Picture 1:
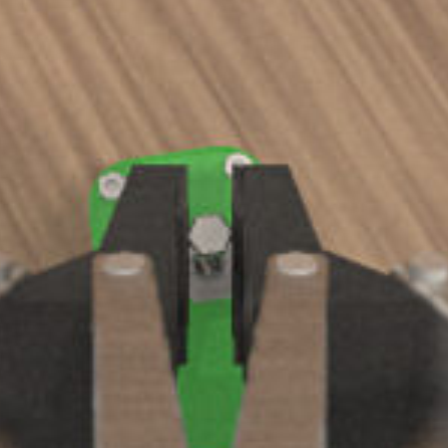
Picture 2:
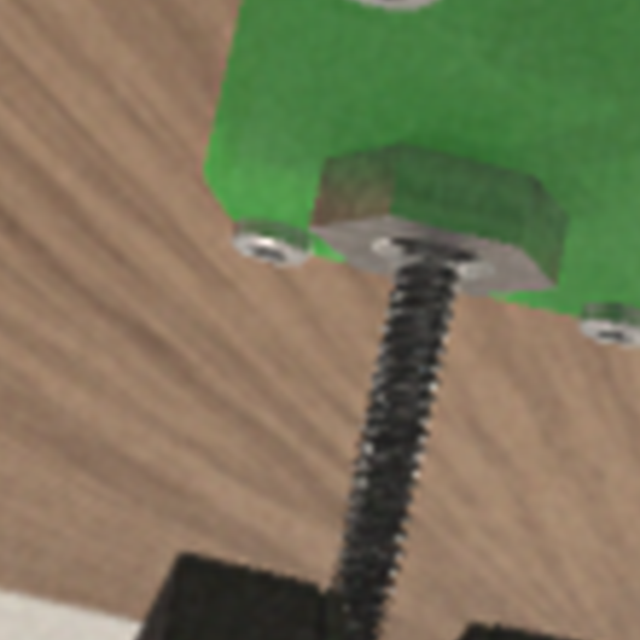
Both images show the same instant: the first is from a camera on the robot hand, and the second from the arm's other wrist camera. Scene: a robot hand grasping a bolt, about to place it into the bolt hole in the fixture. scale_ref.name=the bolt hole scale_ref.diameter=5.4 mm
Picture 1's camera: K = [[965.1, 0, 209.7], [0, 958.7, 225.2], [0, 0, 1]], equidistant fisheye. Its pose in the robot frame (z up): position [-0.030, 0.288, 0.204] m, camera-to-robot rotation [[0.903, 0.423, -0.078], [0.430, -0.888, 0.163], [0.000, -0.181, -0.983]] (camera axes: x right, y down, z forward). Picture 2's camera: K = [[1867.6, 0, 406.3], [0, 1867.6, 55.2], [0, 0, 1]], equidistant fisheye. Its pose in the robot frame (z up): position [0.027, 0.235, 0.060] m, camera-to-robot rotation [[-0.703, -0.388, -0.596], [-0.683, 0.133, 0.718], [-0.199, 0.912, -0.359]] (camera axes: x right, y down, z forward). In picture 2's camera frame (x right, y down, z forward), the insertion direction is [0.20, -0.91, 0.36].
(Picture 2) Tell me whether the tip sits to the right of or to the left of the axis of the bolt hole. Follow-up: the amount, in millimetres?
0 mm
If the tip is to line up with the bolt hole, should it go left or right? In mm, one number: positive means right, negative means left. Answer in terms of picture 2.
0
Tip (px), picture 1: (210, 264)
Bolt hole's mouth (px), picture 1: (209, 264)
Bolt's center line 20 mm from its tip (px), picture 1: (210, 247)
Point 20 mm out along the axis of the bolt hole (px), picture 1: (209, 247)
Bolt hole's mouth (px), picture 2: (433, 258)
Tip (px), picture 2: (430, 260)
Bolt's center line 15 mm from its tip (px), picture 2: (376, 520)
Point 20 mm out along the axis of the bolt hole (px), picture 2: (360, 607)
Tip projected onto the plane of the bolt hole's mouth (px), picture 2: (431, 257)
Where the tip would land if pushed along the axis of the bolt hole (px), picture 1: (210, 264)
